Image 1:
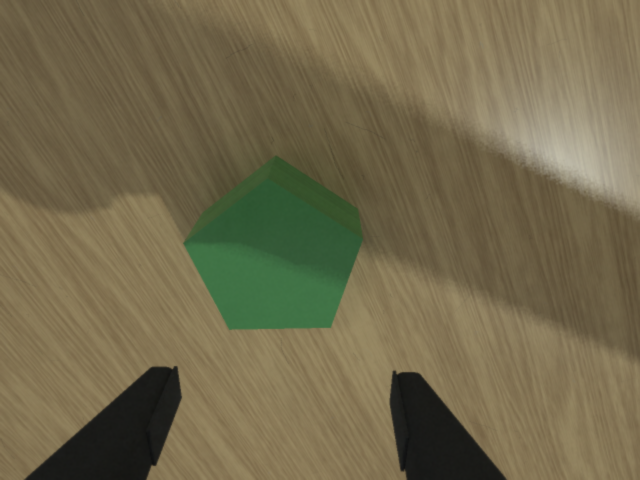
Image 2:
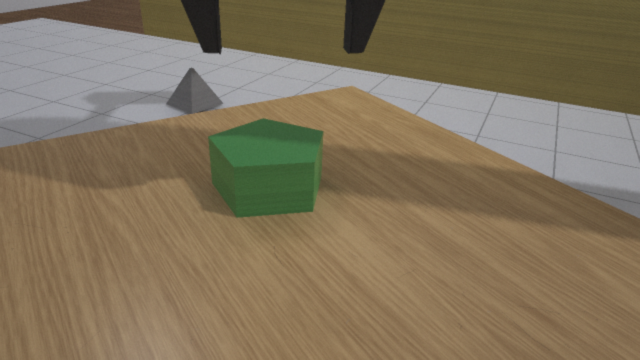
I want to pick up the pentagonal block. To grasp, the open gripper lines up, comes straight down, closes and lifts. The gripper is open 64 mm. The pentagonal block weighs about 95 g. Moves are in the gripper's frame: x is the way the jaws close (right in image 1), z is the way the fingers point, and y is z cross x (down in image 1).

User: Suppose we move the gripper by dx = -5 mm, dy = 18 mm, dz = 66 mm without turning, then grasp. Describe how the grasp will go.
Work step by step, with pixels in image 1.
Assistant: Open fingertips: (214, 309) and (358, 312)
Their height above the table: 21 mm
Way in: clear.
The fingers overlap it by 11 mm from their tips.
Width at the pads: 48 mm
Once gripped, the pads press on it about 20° from head-on.
Weight: about 95 g
Center of mass: (278, 249), 28 mm horizontally from the middle of where it's gripped
The pads can hold that.
Answer: It's held firmly, and lifts cleanly.

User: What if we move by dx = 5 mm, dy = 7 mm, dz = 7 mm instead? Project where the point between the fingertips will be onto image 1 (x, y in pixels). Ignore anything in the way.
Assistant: (304, 385)

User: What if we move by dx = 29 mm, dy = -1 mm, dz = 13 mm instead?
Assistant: (377, 355)

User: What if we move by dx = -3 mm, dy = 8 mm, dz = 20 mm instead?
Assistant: (280, 362)

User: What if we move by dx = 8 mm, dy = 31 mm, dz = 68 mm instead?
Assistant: (314, 333)

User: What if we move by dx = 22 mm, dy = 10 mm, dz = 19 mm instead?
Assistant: (353, 370)

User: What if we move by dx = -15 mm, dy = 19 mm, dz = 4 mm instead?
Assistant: (241, 419)

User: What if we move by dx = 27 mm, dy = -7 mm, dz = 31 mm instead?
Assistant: (366, 309)

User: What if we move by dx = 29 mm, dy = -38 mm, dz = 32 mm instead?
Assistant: (378, 227)
